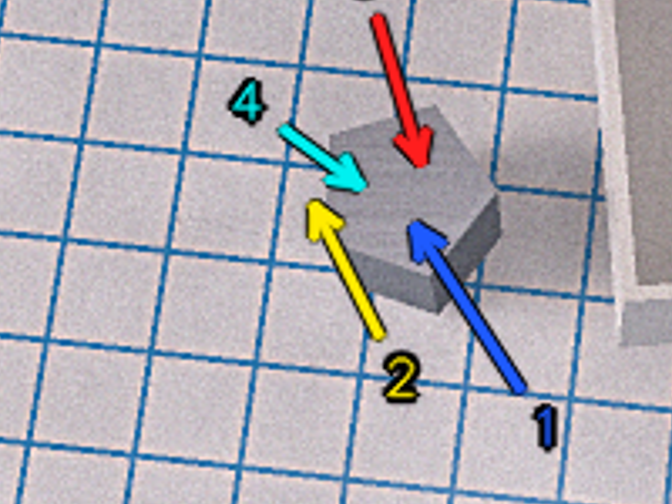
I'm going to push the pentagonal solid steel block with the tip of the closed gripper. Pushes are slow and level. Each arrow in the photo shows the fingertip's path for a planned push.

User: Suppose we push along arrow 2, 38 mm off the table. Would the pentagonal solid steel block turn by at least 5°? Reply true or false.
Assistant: true
